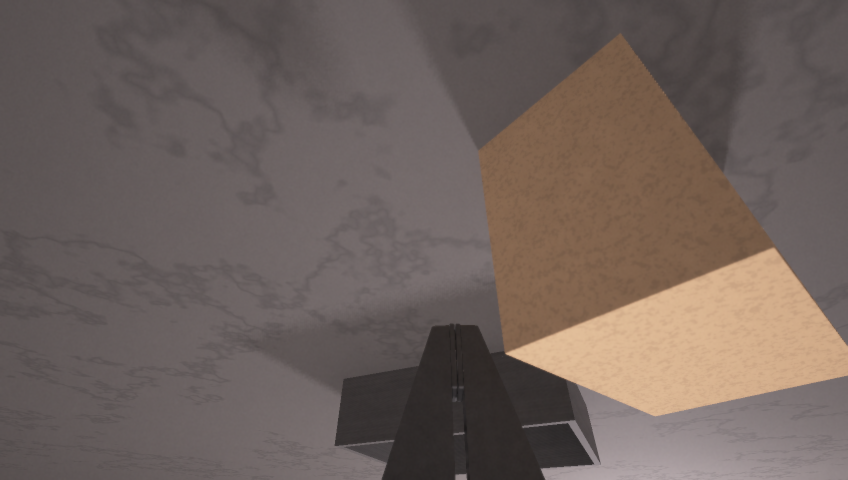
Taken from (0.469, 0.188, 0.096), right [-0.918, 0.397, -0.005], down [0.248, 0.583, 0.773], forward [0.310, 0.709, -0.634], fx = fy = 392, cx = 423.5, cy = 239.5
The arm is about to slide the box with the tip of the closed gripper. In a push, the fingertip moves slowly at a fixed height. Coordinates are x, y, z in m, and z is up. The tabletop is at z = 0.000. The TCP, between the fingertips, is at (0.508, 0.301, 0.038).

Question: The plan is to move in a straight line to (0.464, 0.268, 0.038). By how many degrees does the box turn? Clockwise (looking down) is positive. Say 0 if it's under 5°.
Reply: 37
